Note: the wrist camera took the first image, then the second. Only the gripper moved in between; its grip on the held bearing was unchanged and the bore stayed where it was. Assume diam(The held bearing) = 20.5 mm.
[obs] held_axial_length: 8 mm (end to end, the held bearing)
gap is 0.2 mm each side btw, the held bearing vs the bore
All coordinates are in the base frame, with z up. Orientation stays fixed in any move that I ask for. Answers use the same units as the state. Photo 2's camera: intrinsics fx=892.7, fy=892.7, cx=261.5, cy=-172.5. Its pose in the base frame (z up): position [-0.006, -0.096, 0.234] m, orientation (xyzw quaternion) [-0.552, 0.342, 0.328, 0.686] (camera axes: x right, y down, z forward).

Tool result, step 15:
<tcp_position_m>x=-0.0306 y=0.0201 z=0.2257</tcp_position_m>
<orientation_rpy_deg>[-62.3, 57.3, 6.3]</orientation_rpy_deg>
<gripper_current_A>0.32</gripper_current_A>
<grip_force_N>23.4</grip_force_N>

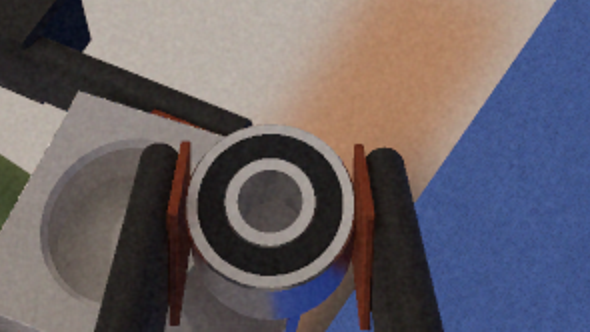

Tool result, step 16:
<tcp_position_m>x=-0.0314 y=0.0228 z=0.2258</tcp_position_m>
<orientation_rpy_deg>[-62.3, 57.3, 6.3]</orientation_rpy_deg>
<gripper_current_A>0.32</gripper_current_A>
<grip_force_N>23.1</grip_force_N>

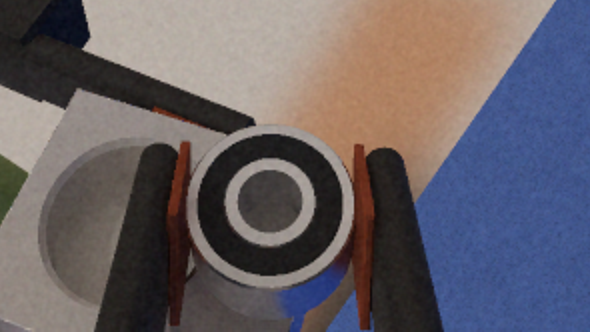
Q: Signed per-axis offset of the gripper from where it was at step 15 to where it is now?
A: x=-0.0008 y=0.0027 z=0.0001
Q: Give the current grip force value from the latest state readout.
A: 23.1 N
